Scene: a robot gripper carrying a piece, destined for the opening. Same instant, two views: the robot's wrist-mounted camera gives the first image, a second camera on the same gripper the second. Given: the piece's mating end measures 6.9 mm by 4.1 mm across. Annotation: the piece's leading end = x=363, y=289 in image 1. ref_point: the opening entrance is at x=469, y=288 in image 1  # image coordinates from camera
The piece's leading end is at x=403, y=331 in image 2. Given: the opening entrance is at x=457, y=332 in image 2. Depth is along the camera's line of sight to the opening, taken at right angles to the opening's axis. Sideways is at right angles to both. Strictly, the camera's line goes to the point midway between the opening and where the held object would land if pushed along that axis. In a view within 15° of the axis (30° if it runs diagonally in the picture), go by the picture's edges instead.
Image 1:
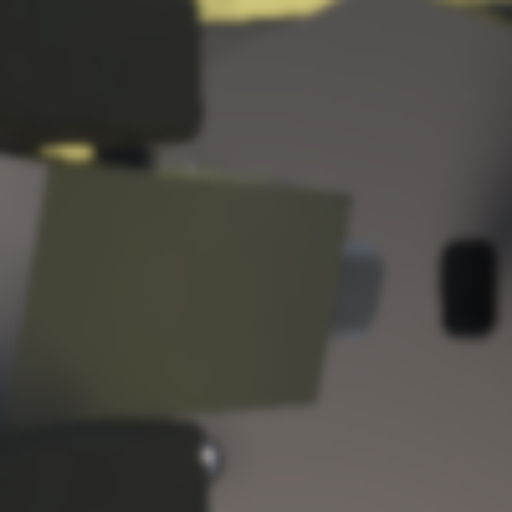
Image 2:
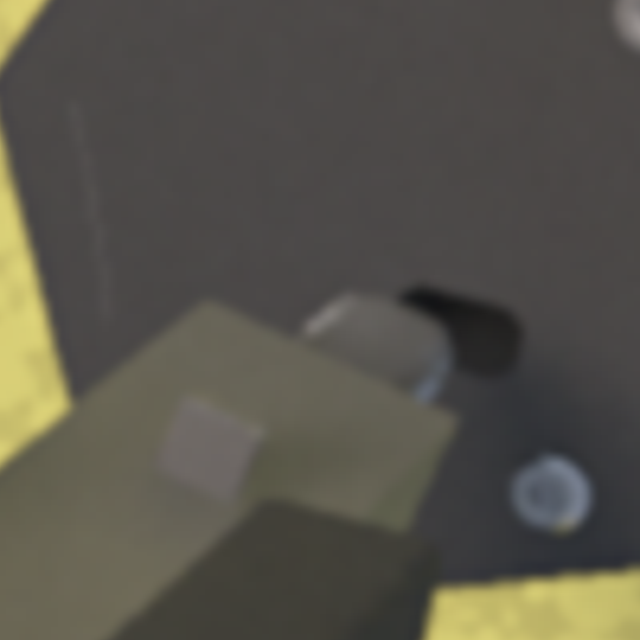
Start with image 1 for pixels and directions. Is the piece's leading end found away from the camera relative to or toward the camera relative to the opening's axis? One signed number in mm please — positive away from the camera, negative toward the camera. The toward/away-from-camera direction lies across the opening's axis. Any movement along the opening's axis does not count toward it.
4.0
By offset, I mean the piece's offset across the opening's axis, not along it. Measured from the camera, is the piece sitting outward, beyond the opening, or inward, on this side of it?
Outward
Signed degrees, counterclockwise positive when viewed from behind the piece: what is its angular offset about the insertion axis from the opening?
-11
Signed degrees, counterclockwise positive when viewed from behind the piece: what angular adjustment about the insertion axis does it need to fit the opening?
+11
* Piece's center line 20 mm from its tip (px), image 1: x=226, y=287
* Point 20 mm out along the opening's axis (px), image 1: x=350, y=287
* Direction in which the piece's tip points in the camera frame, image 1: [0.39, 0.03, 0.92]
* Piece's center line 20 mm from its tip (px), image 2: x=238, y=484
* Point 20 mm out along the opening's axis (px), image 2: x=308, y=476
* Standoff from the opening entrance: 9.5 mm
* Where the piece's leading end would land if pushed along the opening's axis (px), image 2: x=469, y=270
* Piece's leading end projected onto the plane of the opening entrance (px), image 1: x=418, y=289
